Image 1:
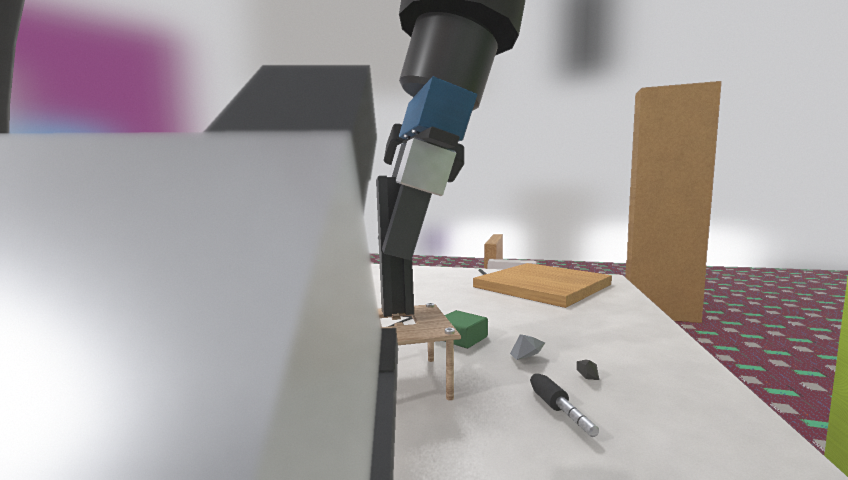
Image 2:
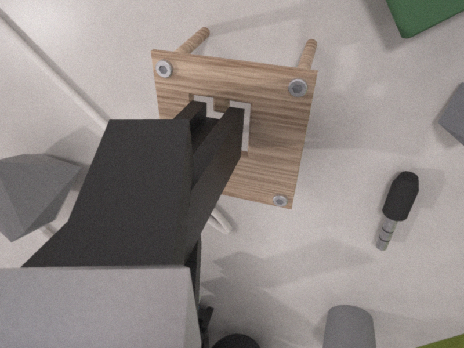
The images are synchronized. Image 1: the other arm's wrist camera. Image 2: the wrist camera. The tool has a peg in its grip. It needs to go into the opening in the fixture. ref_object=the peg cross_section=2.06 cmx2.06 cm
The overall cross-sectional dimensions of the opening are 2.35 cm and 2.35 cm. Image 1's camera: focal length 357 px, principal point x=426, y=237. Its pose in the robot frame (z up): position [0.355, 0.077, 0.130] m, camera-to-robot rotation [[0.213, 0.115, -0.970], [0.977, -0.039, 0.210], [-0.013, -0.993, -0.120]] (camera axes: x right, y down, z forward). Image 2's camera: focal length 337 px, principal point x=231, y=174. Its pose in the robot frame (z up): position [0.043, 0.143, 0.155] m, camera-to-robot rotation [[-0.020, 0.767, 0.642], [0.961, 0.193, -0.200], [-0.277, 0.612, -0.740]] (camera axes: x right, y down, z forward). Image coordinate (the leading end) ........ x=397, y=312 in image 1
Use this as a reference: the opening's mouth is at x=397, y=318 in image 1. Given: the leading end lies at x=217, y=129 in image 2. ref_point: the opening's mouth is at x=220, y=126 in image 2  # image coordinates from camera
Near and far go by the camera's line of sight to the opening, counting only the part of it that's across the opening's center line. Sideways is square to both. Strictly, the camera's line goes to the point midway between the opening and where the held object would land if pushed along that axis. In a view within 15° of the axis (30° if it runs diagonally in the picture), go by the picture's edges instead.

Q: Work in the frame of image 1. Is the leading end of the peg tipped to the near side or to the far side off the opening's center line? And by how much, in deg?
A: 5° to the near side
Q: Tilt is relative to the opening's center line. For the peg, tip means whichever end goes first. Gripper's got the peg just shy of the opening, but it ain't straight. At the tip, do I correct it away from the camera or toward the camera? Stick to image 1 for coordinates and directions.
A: Away
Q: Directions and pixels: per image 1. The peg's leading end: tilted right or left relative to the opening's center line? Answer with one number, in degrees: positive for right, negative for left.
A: 1
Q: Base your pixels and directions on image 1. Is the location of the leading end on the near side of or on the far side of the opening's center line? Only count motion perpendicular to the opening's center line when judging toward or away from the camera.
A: far side
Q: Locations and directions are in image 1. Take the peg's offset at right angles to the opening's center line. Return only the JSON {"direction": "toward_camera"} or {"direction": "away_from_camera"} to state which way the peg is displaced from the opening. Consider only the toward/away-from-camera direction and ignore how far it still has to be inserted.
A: {"direction": "away_from_camera"}
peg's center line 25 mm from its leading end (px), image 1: x=396, y=276
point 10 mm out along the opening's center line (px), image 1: x=397, y=305
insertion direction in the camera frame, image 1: [0.01, 0.99, 0.12]
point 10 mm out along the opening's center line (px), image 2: x=212, y=140
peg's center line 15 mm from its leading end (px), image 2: x=204, y=147
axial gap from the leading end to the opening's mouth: 4.4 mm
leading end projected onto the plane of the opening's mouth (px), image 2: x=220, y=123
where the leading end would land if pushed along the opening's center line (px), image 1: x=397, y=318
